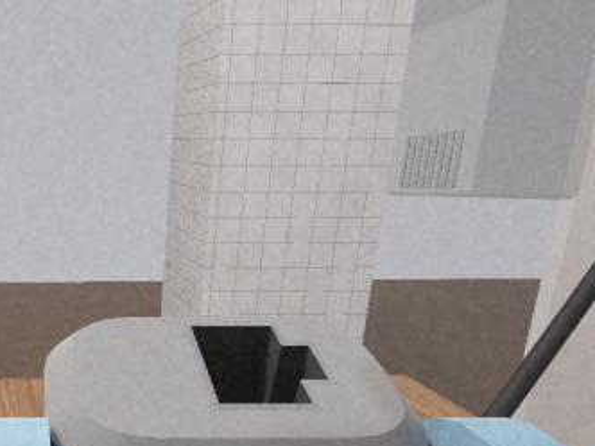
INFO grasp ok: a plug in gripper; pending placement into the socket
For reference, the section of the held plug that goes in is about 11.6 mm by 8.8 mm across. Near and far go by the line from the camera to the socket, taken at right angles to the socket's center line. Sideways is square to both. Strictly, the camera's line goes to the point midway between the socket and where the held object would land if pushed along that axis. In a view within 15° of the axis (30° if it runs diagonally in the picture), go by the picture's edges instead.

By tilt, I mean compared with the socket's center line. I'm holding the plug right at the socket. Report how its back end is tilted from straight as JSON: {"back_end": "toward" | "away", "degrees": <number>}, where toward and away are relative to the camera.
{"back_end": "away", "degrees": 18}
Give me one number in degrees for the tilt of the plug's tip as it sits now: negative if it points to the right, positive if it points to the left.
-6°
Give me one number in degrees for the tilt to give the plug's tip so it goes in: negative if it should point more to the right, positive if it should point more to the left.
+6°
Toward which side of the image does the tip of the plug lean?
Right
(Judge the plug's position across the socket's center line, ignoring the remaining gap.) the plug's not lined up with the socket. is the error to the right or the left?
to the right
